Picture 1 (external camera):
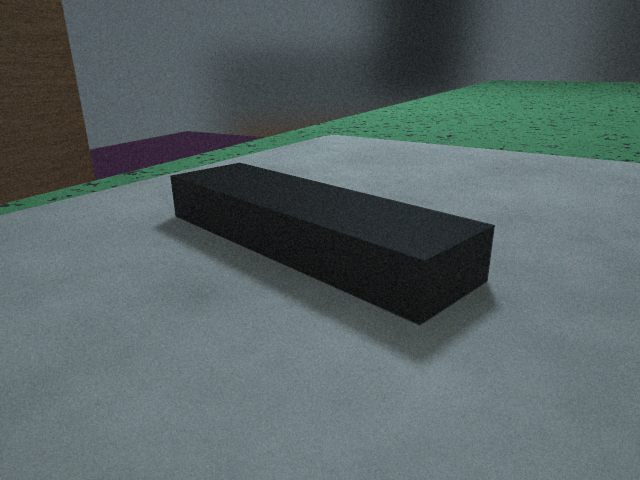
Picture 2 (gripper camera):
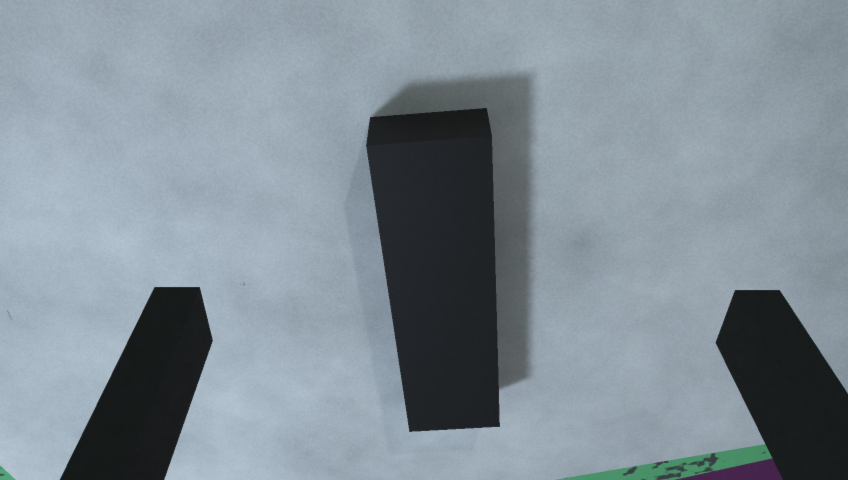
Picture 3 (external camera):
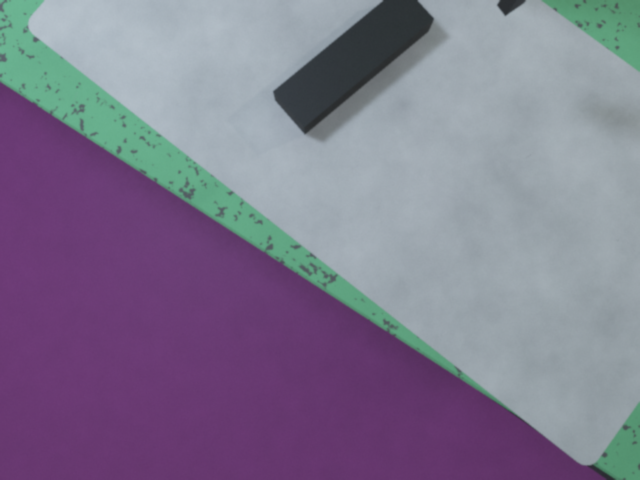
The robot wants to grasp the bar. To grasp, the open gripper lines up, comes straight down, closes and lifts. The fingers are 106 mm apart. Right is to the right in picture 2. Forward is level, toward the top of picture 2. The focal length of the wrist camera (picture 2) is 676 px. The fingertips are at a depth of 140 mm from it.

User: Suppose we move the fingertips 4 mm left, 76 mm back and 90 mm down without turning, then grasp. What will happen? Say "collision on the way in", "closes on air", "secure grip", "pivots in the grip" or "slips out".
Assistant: secure grip

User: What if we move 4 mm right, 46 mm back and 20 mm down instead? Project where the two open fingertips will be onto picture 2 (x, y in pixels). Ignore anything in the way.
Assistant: [275, 386] and [667, 388]

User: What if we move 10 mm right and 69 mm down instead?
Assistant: [303, 147] and [669, 149]

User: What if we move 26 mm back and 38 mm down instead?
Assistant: [261, 286] and [648, 288]

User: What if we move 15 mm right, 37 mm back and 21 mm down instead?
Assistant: [311, 358] and [713, 359]

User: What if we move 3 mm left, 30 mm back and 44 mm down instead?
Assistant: [259, 284] and [629, 286]

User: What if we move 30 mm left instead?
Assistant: [63, 309] and [577, 311]

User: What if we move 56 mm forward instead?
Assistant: [141, 39] and [814, 45]
